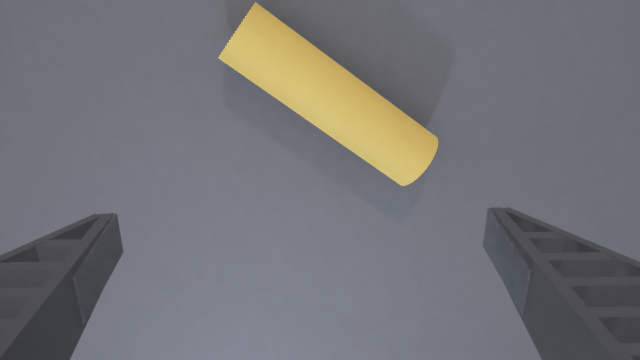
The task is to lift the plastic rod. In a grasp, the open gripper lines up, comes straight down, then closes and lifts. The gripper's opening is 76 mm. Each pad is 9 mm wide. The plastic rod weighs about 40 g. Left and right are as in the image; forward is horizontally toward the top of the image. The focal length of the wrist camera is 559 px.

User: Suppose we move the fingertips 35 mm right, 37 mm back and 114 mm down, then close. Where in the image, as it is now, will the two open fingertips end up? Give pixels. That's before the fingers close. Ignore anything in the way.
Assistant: (295, 172) and (474, 170)

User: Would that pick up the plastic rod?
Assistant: No
